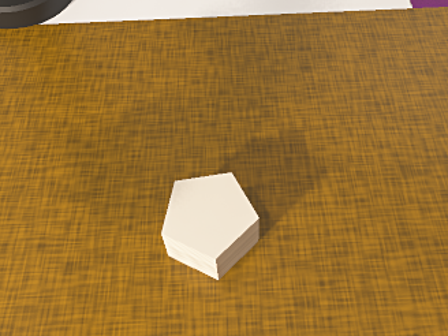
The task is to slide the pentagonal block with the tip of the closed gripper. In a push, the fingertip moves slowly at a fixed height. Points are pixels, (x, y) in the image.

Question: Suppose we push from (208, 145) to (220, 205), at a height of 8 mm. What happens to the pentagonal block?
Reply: It slides, and turns clockwise by about 20° (seen from above).
